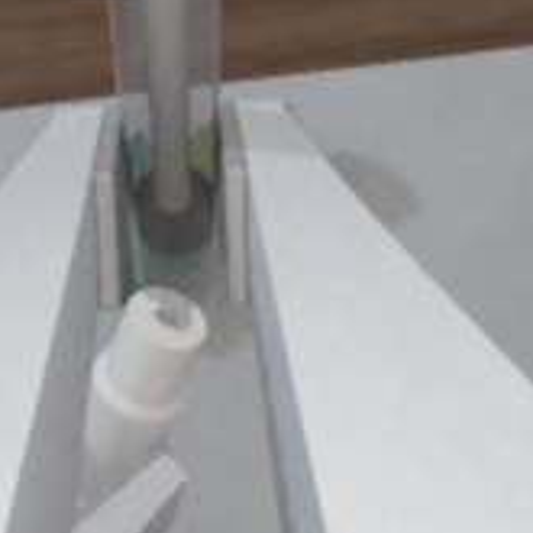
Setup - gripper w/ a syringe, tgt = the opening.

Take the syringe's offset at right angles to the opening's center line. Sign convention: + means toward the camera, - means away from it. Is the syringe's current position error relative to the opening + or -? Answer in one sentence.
The error is +.
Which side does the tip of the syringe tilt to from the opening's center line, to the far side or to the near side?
Far side
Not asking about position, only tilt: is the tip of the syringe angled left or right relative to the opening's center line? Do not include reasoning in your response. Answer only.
Right
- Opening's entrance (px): (167, 317)
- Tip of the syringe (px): (179, 323)
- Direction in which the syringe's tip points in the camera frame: [0.03, 0.70, 0.71]
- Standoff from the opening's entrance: 11.3 mm
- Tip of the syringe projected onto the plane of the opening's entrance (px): (156, 377)
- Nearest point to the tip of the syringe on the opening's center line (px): (190, 266)
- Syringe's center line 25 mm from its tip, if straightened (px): (238, 194)
